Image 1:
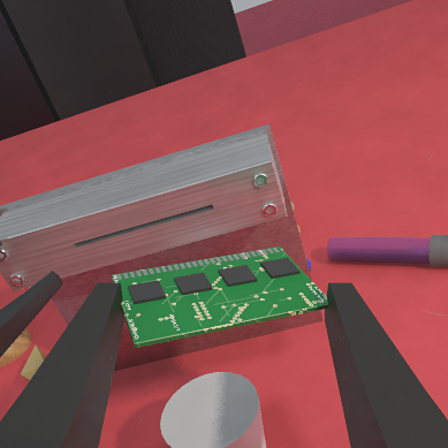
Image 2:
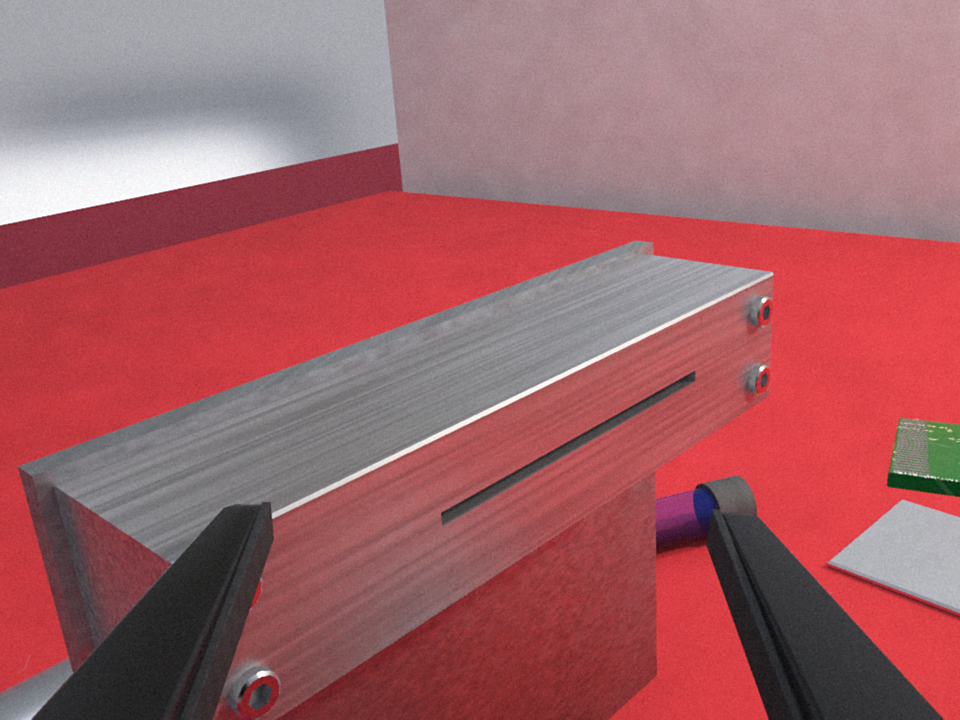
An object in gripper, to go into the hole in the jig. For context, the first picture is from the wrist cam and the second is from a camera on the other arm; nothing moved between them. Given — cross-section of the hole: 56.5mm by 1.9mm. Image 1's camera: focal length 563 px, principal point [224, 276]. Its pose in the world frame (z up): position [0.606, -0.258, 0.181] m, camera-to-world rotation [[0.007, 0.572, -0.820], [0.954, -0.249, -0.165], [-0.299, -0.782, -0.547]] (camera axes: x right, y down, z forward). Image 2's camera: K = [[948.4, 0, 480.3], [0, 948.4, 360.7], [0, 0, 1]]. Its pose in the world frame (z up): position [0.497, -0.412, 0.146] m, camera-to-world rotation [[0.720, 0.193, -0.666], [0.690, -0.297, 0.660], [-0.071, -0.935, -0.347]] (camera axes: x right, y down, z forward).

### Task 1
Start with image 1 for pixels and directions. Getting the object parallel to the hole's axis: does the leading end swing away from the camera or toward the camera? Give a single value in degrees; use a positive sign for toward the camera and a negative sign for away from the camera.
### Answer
8
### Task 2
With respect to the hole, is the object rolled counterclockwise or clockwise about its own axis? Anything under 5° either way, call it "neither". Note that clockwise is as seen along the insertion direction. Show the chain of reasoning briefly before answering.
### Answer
Across its leading end, its midline runs from [114, 276] to [277, 248]
Matched to the hole, that would run from [121, 297] to [274, 227]
So it's rolled about 17° clockwise
Final answer: Clockwise
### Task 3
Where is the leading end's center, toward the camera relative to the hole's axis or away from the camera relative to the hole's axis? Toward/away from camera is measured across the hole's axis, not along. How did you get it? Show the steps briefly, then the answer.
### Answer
Image 1: leading end at [199, 262], hole at [142, 226]
Image 2: leading end at [893, 445], hole at [586, 437]
Let g be the gap along the axis, d the offset away from image 1's camera, and s the offset to the right in image 1
s ≈ 21.3 mm
In image 1 it looks 6.9 mm out along the axis: 0.51 g + 0.86 d - 0.08 s = 6.9
In image 2 it looks 39.2 mm out along the axis: 0.82 g + 0.03 d + 0.56 s = 39.2
Solving: g = 33.6 mm, d = -9.9 mm
Final answer: Toward
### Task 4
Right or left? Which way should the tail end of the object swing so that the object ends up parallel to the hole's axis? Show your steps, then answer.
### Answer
Leading end at [199, 262]
30 mm back along its center line: [229, 310]
If it were straight, that would be at [196, 321]
The difference has a component of 31.1 px right
At about 3.57 px/mm, that's 31.1 / 3.57 = 8.7 mm
Its tail end leans asin(8.7 / 30) = 17° that way, so its leading end points left
Final answer: Left
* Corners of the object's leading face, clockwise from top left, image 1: [114, 274], [277, 246], [277, 250], [114, 278]
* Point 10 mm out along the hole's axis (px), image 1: [138, 240]
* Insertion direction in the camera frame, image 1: [-0.01, -0.57, 0.82]
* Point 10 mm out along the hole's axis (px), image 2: [646, 456]
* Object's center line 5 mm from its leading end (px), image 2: [935, 450]
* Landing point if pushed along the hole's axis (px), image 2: [678, 391]
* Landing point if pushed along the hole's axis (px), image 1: [201, 212]
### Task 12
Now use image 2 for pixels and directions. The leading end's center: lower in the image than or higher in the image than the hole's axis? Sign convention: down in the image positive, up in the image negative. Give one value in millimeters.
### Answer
-10.2
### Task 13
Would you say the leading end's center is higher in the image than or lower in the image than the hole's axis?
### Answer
Higher
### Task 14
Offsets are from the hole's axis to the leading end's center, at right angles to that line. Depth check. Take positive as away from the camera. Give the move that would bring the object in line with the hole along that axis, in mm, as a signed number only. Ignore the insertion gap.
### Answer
-21.2
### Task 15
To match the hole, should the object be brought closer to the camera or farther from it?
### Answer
Closer
